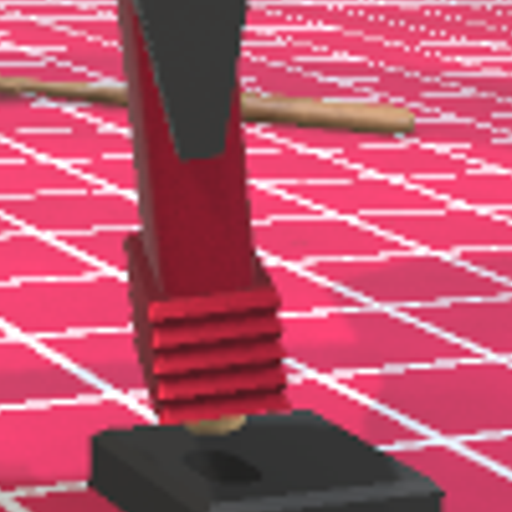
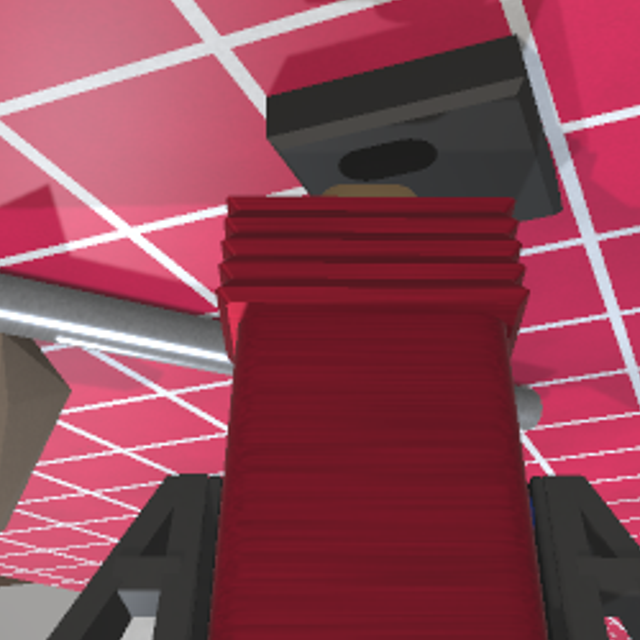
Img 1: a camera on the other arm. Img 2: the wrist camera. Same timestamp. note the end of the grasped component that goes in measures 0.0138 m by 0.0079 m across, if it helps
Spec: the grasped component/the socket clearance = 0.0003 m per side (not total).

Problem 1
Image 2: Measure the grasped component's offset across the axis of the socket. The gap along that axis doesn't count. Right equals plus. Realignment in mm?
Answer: 3.0 mm
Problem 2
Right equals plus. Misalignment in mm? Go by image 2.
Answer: -3.0 mm
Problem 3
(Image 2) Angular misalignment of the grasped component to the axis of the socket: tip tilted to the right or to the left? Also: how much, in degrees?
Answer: Right, 1.4°
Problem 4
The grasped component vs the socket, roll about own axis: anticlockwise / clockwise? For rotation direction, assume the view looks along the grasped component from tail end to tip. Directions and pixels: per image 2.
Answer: Clockwise
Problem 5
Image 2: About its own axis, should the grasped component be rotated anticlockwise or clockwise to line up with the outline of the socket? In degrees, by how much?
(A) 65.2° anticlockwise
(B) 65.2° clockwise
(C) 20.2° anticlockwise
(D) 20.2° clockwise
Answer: C
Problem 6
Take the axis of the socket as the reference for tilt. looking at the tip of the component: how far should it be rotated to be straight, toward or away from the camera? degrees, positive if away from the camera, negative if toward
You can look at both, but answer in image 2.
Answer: -8.8°
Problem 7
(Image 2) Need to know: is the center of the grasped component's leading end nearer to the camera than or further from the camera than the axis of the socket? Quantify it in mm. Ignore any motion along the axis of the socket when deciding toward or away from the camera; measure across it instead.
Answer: Nearer, 2.3 mm
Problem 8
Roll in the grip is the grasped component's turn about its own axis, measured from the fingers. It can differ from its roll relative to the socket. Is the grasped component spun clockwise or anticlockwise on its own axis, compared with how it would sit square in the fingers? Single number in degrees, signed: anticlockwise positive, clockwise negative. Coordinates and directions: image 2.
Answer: 0.0
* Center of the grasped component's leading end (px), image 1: [212, 415]
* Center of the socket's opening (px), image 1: [221, 466]
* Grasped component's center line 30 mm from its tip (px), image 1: [190, 191]
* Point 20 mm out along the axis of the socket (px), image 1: [230, 321]
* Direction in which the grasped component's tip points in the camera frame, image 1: [0.08, 0.91, 0.41]
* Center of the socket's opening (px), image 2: [387, 160]
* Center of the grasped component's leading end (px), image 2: [368, 202]
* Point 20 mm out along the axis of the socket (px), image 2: [396, 288]
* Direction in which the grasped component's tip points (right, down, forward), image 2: [0.00, -0.75, 0.66]
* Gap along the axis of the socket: 8.1 mm
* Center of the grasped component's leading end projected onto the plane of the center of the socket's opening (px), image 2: [365, 152]
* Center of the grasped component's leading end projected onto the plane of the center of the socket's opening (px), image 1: [209, 474]
